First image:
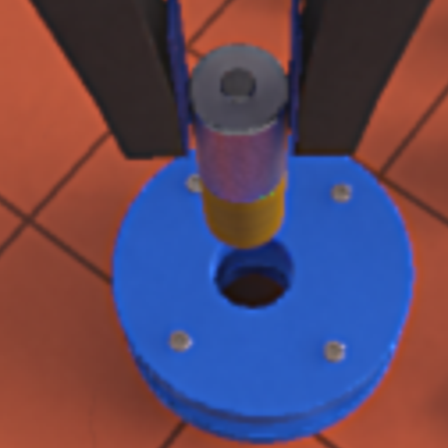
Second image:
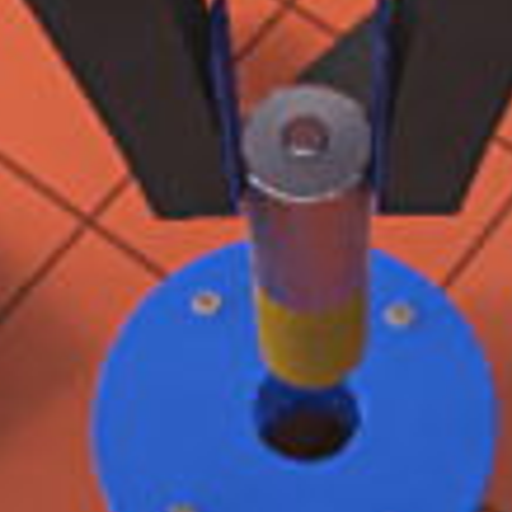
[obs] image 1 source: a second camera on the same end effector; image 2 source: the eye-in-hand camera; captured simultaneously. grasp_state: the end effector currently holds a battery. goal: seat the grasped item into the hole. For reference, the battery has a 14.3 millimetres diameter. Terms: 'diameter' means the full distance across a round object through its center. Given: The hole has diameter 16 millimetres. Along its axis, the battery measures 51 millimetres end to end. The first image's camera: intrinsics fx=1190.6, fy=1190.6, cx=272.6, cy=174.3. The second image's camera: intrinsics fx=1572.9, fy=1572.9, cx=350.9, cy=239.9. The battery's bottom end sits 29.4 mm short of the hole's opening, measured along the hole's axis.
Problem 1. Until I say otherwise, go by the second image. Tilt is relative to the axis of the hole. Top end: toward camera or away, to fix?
toward
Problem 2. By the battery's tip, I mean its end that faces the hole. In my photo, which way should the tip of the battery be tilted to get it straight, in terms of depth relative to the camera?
Away from the camera
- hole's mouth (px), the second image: (308, 410)
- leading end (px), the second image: (313, 339)
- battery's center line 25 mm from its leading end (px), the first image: (241, 156)
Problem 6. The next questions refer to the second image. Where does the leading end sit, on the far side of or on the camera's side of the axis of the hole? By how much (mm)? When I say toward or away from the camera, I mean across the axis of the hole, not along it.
0 mm
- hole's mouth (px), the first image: (252, 269)
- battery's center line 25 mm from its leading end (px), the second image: (309, 251)
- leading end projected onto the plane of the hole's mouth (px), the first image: (246, 268)
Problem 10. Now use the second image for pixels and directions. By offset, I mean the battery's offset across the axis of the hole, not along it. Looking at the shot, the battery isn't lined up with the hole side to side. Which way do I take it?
Left
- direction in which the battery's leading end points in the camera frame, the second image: [0.00, 0.47, 0.88]
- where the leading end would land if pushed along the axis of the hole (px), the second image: (316, 411)
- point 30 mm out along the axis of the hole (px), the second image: (304, 336)
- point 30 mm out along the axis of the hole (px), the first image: (250, 210)
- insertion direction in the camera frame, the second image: [-0.01, 0.42, 0.91]
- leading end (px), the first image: (244, 210)
